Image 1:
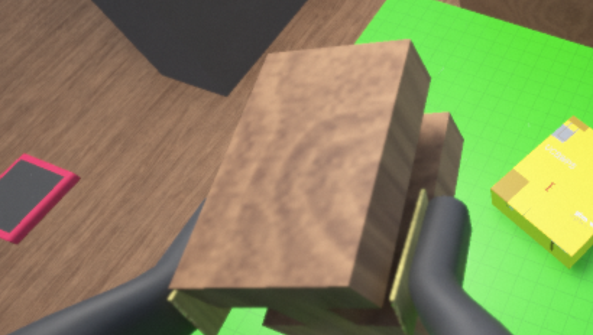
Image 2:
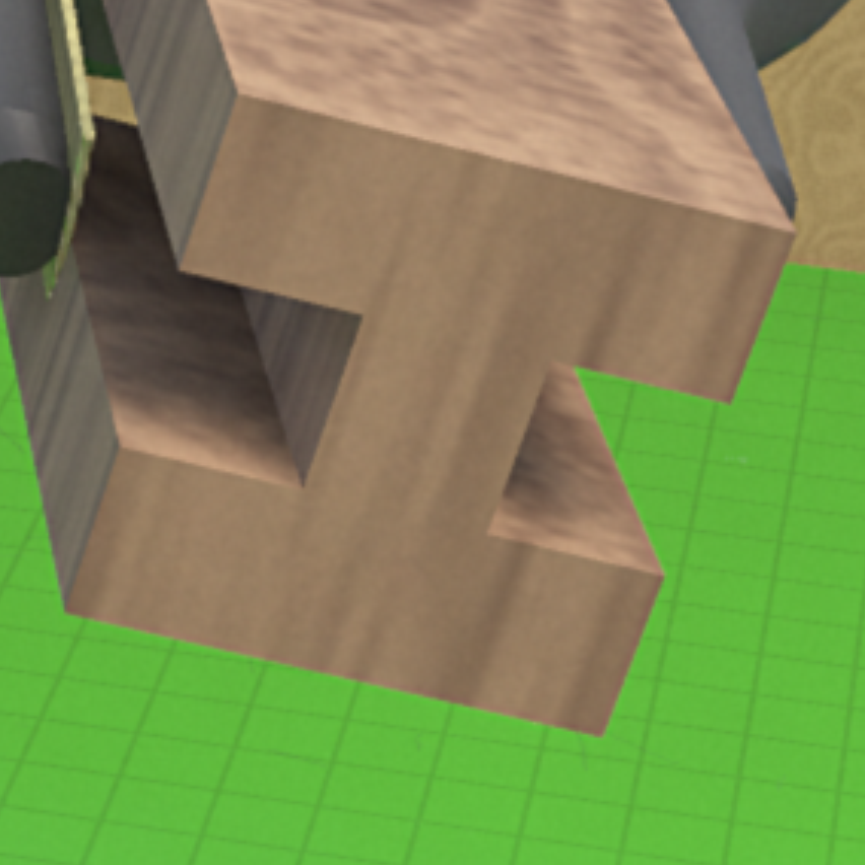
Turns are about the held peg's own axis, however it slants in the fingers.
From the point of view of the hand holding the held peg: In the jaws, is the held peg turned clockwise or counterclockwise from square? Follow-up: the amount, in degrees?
counterclockwise, 9°
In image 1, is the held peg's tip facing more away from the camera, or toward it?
away
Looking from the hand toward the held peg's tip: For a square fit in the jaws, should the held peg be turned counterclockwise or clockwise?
clockwise
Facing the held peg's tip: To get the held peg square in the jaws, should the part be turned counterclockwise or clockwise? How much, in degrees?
counterclockwise, 9°
